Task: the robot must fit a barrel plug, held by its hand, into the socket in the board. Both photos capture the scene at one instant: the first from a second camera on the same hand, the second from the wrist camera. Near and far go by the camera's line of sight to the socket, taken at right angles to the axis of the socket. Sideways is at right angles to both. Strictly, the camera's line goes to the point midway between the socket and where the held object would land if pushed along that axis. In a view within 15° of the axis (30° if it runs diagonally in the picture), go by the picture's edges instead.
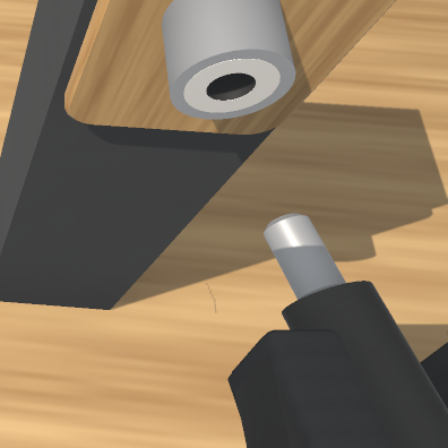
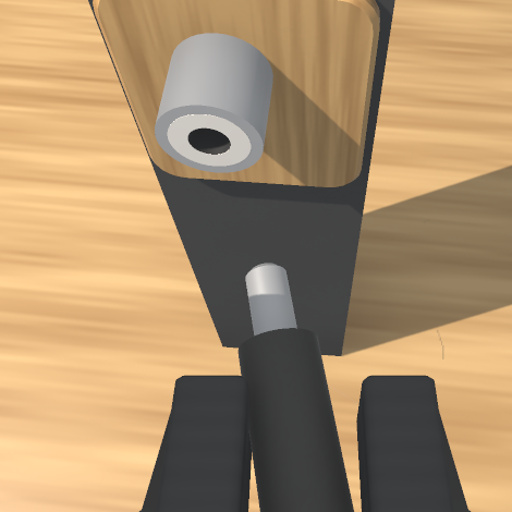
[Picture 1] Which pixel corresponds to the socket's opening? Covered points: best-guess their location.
x=230, y=87

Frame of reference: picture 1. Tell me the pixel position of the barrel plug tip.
x=282, y=220

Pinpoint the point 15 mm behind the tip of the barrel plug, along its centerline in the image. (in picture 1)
x=343, y=330

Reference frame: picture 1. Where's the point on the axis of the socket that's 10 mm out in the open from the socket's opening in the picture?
x=242, y=154

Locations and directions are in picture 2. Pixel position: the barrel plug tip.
x=265, y=270

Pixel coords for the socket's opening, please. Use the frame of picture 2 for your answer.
x=209, y=141

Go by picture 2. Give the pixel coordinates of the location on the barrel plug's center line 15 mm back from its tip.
x=283, y=376

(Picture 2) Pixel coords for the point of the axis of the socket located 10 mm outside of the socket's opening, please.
x=197, y=206

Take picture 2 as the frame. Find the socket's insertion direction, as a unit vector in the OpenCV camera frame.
[0.09, -0.89, 0.44]

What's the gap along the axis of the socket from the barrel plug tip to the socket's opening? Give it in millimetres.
14 mm

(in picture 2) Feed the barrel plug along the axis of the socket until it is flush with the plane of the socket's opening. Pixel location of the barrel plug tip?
x=276, y=182

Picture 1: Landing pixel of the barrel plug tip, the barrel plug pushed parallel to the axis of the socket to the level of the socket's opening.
x=265, y=129

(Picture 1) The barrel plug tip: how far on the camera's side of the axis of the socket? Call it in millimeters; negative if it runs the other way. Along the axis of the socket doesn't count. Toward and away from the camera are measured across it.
-12

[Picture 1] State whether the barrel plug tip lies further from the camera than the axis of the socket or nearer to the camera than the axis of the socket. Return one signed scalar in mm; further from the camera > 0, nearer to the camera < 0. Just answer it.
12

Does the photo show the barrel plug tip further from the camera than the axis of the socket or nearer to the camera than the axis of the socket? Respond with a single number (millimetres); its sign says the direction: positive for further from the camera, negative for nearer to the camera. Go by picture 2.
7
